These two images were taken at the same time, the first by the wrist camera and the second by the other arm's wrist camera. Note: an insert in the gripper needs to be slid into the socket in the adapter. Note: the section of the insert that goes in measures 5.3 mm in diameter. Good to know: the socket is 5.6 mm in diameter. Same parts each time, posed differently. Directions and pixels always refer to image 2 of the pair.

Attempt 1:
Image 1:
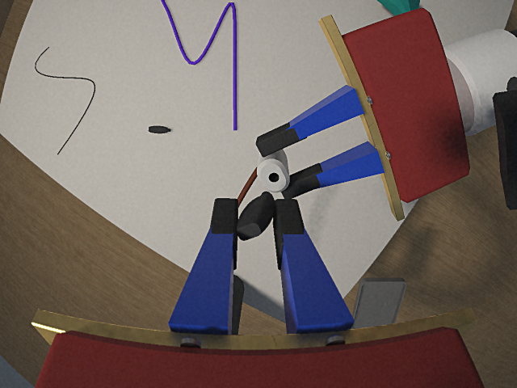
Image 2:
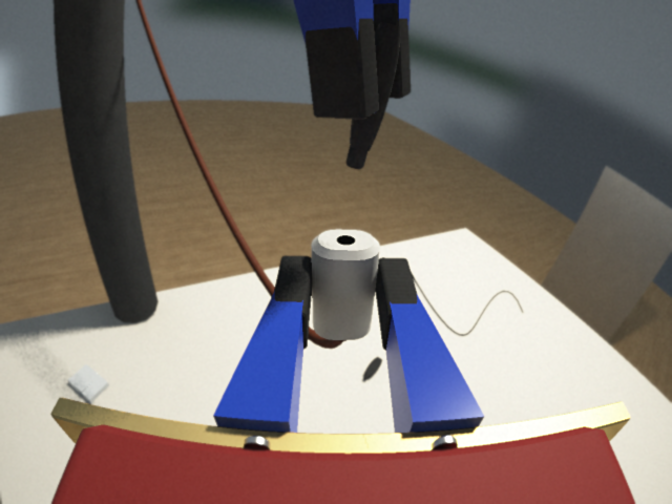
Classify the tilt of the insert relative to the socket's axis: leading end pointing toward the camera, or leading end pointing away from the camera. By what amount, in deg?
toward, 3.6°

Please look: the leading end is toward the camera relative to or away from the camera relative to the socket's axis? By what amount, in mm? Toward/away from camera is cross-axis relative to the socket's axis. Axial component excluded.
away, 3 mm

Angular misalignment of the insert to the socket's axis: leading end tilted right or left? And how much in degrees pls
left, 10.8°

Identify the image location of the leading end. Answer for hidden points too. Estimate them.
[354, 166]

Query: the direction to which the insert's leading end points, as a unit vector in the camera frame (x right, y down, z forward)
[-0.22, 0.85, 0.49]

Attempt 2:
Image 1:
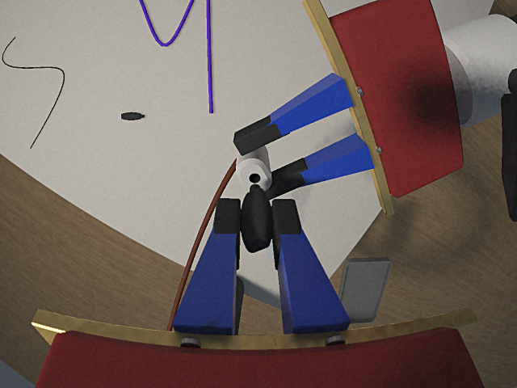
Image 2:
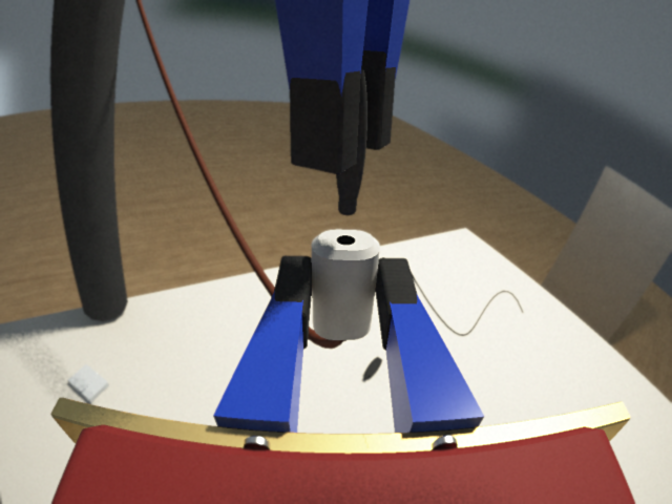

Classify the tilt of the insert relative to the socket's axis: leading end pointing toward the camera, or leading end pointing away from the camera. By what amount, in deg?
0.0°

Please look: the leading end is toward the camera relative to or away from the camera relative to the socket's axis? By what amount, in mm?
0 mm

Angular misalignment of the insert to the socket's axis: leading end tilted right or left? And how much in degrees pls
0.0°

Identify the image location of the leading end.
[347, 212]

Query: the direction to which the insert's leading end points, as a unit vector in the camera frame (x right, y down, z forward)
[-0.02, 0.84, 0.55]

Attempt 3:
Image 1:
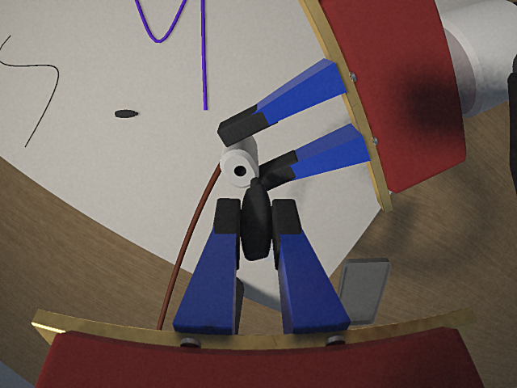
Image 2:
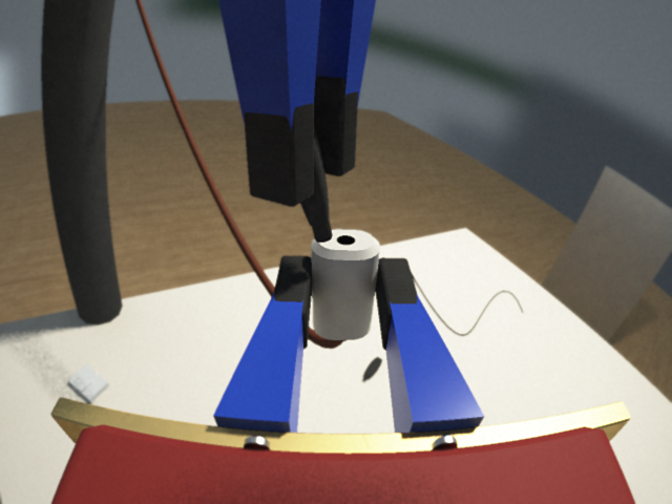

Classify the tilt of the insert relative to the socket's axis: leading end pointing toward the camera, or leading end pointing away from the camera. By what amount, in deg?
toward, 7.8°

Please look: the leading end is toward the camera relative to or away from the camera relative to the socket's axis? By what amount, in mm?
toward, 5 mm

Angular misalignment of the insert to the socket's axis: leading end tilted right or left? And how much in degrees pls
right, 12.8°

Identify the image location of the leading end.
[324, 239]

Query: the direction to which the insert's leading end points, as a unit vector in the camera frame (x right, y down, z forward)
[0.20, 0.89, 0.42]

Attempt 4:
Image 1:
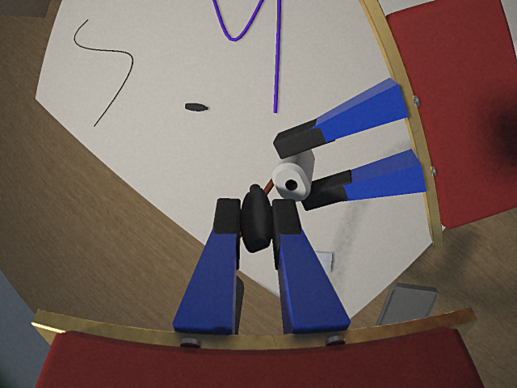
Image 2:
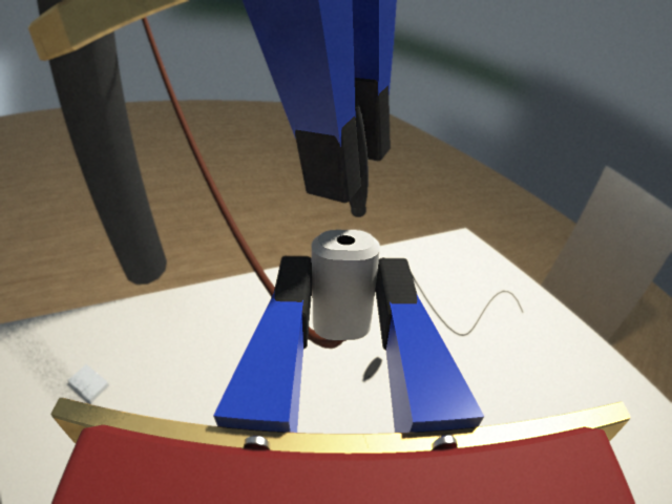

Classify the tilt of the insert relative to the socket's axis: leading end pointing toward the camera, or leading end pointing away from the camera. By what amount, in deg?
away, 13.9°

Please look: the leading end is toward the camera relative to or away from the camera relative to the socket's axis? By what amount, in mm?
away, 17 mm

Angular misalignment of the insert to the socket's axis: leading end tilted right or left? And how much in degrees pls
right, 6.5°

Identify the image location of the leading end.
[358, 213]

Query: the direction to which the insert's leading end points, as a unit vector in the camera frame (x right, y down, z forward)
[0.11, 0.68, 0.72]

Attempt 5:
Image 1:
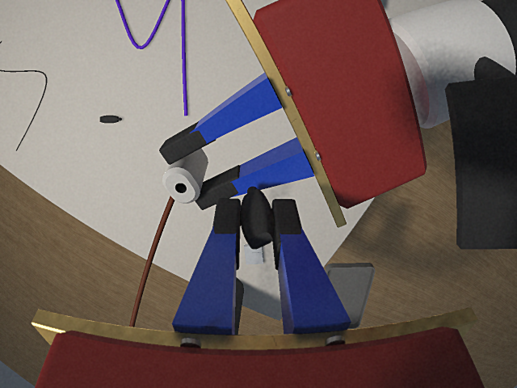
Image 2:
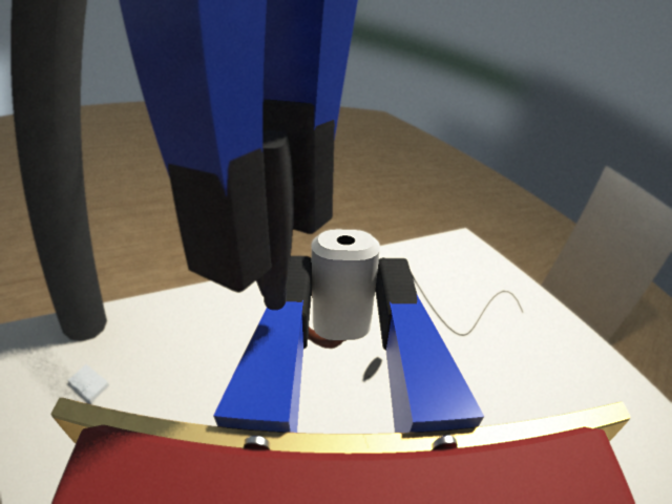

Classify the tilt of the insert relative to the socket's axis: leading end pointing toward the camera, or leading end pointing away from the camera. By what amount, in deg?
away, 5.1°

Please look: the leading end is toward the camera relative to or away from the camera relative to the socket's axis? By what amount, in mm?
toward, 29 mm

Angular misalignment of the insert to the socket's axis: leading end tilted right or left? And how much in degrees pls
left, 2.6°

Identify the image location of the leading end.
[275, 303]

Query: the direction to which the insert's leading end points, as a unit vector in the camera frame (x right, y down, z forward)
[-0.08, 0.79, 0.61]
